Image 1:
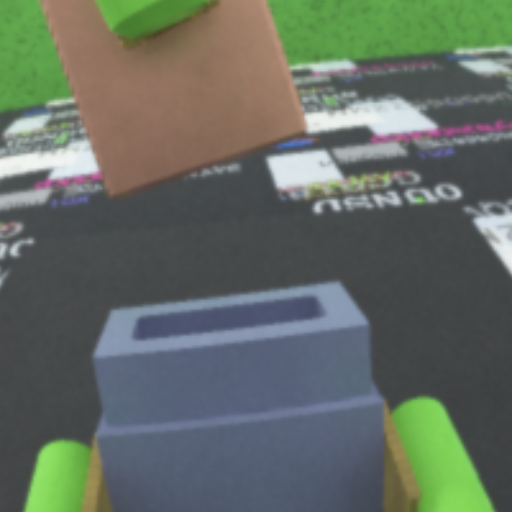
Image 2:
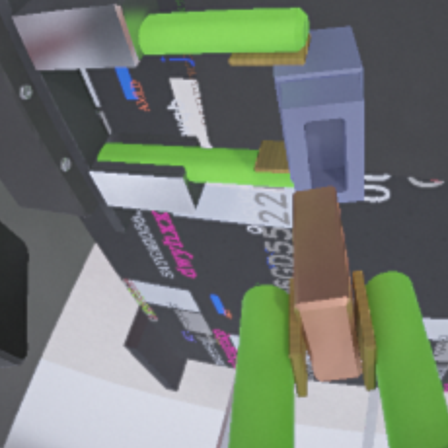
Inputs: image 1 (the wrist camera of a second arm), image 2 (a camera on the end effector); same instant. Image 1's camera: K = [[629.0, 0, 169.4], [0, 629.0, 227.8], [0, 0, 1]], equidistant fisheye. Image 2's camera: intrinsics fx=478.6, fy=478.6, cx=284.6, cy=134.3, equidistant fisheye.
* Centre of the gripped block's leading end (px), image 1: [208, 165]
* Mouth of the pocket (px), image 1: [228, 317]
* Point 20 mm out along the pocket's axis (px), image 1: [211, 183]
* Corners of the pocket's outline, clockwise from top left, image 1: [137, 316], [316, 294], [328, 317], [130, 341]
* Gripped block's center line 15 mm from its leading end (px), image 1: [172, 59]
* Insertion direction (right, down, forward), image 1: [0.14, 0.97, 0.20]
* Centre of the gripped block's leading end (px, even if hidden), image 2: [322, 231]
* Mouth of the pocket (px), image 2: [327, 159]
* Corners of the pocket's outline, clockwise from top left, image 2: [303, 122], [345, 117], [348, 191], [312, 195]
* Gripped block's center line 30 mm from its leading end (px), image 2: [331, 338]
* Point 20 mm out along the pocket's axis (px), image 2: [335, 219]
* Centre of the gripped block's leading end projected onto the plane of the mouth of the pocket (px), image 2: [314, 161]
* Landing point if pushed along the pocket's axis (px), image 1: [228, 325]
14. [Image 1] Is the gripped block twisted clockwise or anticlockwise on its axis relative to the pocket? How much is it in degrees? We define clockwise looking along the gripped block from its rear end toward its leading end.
Anticlockwise, 4.2°
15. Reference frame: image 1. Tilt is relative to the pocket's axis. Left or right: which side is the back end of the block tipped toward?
Left
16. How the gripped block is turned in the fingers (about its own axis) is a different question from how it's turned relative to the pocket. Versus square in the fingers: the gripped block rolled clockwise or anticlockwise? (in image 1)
Anticlockwise
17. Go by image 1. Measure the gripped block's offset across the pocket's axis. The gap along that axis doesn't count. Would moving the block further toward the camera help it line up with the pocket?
No
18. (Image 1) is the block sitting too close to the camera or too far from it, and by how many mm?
too close to the camera, 3 mm
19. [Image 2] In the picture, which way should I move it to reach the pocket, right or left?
right
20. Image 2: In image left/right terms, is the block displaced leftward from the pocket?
Yes
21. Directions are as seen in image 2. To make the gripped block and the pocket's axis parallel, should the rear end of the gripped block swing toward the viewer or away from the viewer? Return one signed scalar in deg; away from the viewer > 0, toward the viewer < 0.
10.9
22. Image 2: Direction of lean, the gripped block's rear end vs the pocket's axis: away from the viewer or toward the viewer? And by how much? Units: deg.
Toward, 10.9°
